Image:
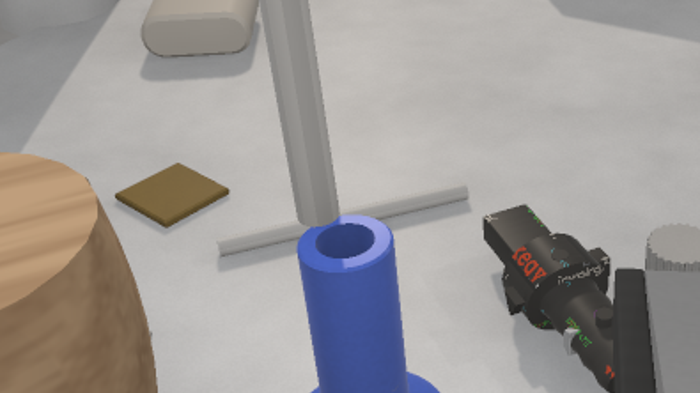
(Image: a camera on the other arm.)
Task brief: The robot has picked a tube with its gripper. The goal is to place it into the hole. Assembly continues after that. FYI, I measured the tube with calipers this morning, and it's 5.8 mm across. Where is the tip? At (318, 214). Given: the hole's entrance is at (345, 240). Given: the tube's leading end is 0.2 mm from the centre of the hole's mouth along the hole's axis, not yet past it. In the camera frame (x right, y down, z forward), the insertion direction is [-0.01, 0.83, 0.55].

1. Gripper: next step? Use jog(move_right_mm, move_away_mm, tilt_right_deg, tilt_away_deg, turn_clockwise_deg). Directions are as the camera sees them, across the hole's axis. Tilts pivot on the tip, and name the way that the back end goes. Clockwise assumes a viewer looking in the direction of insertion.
jog(3.1, -6.7, 1, 0, 0)
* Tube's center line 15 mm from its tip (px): (303, 121)
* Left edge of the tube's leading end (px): (297, 217)
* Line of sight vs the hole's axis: 54°
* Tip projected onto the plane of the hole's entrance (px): (318, 215)
